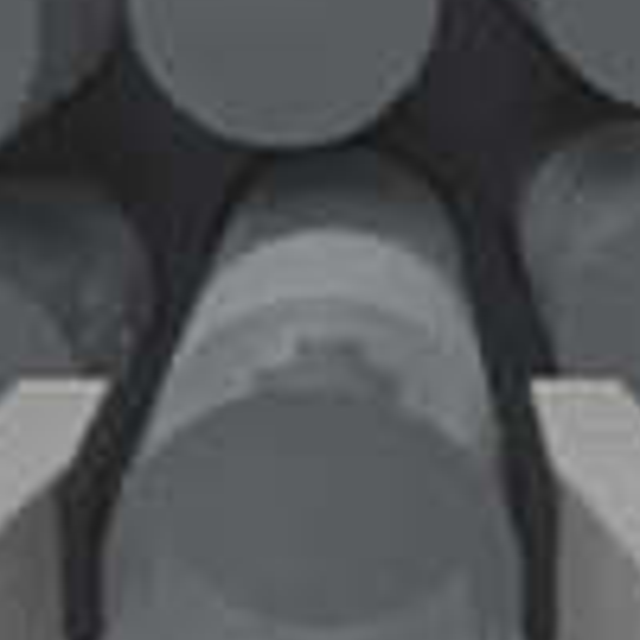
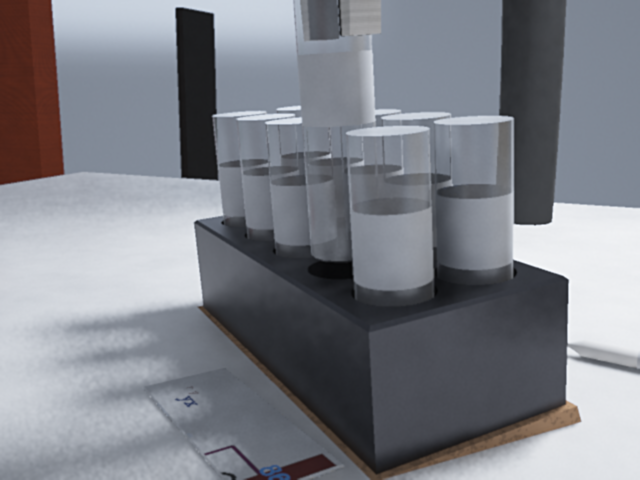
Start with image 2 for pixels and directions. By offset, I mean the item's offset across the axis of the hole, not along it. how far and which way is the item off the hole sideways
1 mm right
